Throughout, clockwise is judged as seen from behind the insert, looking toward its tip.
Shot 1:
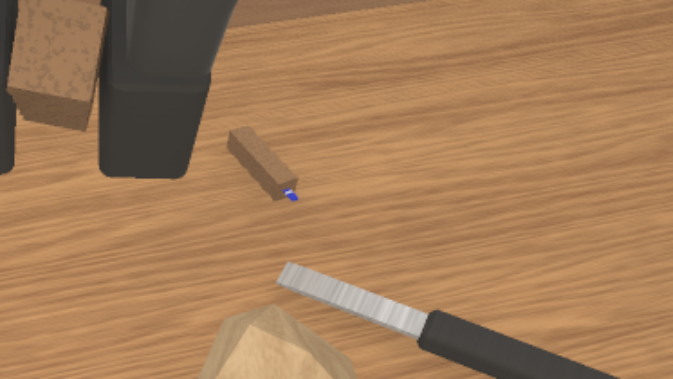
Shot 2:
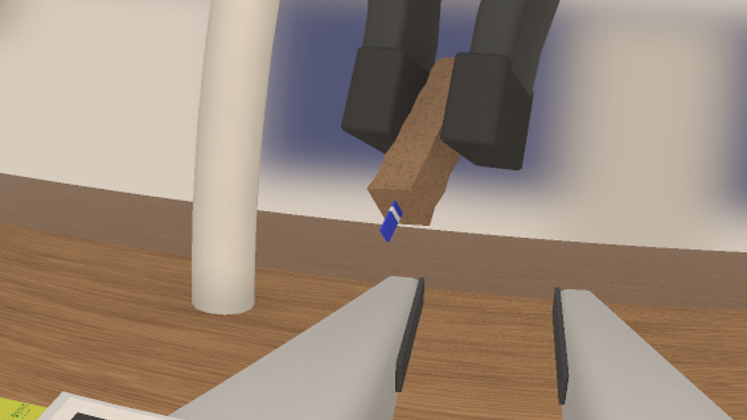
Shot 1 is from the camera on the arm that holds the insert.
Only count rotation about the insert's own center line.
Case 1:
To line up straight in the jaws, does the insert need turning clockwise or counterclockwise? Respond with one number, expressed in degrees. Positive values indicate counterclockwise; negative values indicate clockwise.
9
